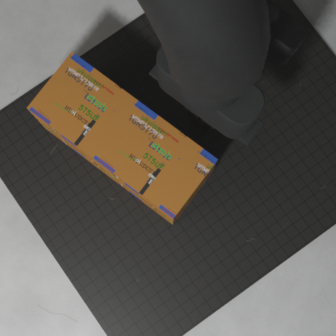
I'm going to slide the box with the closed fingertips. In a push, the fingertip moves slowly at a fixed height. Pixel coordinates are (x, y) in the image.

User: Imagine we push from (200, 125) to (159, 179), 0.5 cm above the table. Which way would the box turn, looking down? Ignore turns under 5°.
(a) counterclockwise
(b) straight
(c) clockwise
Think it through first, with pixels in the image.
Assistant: In the image, it goes mostly down.
The center of mass is at (125, 142). Projected to the push's height, it's at (127, 149).
The push's line passes right of the center of mass.
Pushing down, right of the center of mass, turns it clockwise.
Answer: c
